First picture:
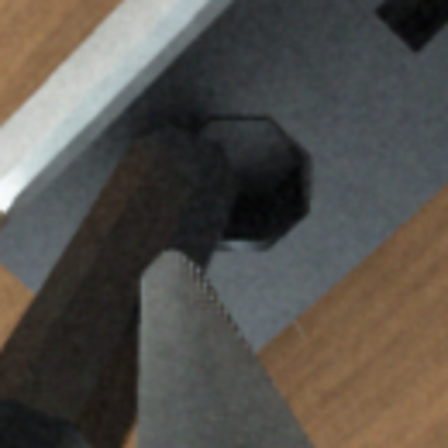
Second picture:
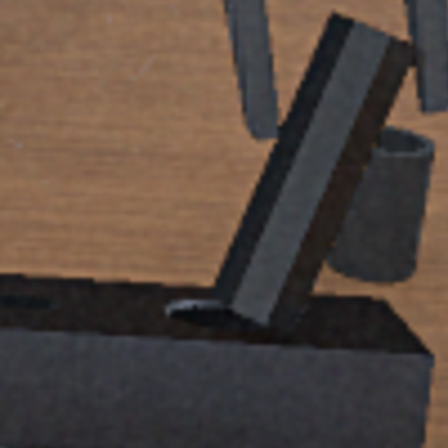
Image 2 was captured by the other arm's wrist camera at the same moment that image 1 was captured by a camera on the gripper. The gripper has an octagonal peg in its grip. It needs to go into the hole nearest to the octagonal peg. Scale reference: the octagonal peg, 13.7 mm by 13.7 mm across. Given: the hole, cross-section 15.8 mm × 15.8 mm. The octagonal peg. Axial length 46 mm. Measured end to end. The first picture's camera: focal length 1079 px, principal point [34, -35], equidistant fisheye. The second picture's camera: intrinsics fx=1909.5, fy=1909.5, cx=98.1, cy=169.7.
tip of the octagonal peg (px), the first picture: [181, 179]
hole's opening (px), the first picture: [239, 184]
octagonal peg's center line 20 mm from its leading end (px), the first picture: [127, 282]
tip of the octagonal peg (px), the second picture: [253, 310]
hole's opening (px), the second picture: [222, 314]
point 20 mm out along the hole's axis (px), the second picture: [234, 186]
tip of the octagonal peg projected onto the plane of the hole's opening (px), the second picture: [251, 326]
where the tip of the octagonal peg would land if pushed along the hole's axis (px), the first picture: [182, 172]

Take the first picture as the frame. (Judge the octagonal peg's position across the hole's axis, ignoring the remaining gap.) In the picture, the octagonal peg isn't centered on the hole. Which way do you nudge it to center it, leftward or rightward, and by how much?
Rightward, 7.0 mm

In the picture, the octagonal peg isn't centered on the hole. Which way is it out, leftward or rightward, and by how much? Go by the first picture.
Leftward, 7.0 mm

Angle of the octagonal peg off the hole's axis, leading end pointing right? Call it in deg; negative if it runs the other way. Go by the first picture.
10.5

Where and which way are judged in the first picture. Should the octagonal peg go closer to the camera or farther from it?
Farther

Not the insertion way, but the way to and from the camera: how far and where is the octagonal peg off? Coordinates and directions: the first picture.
0.8 mm too close to the camera

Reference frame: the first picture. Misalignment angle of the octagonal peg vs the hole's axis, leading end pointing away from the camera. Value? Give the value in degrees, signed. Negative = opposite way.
-14.5

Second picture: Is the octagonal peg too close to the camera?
Yes.

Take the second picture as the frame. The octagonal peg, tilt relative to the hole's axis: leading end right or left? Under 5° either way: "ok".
left

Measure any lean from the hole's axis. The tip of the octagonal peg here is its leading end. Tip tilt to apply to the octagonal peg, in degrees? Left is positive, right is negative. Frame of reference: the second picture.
-17.5°
